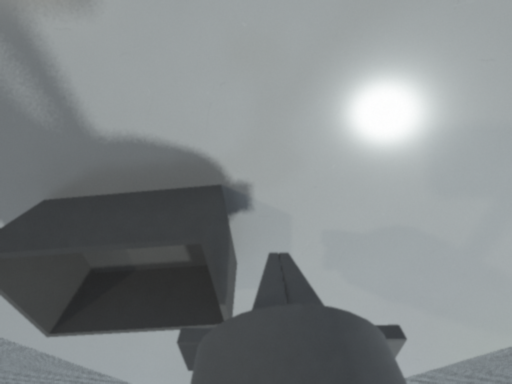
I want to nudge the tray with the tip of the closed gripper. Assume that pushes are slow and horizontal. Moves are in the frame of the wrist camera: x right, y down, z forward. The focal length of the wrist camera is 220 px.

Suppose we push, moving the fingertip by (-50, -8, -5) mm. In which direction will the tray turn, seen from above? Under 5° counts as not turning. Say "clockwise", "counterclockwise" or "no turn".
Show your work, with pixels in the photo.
The push goes from (278, 259) to (192, 248).
In the photo, it goes mostly left.
The center of mass is at (138, 254). Projected to the push's height, it's at (119, 285).
The push's line passes above the center of mass.
Pushing left, above the center of mass, turns it counterclockwise.
Answer: counterclockwise
